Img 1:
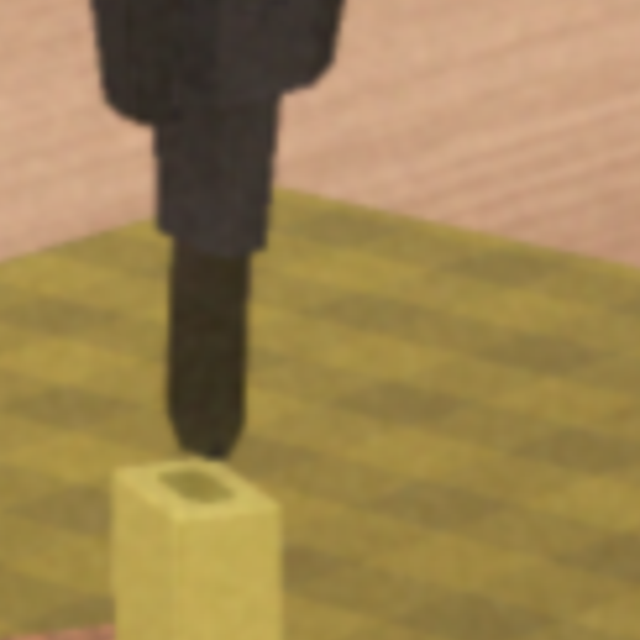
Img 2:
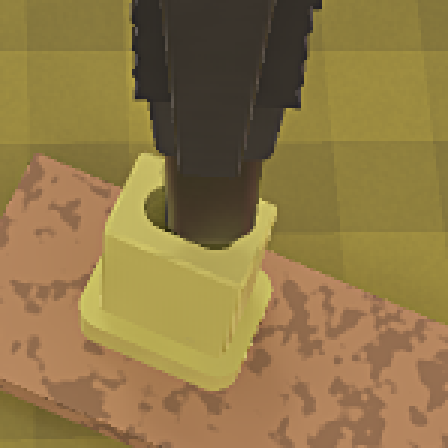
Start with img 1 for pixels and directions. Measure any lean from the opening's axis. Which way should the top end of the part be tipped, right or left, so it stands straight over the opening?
It should be tipped left.
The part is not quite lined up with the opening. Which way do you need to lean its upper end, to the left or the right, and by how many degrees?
To the left, 2°
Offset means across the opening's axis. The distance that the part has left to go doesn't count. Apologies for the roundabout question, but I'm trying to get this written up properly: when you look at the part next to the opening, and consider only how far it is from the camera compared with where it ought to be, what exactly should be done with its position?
Move it closer to the camera
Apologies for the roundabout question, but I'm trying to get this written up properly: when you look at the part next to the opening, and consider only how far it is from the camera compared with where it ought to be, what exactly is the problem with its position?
It's too far from the camera
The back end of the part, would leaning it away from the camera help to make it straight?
Yes
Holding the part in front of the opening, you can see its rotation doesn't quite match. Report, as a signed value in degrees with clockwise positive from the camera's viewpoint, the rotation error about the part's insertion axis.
-20 degrees
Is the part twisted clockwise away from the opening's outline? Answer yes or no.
No
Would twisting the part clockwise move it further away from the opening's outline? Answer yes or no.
No
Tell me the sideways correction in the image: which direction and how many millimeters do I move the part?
Left, 0.6 mm
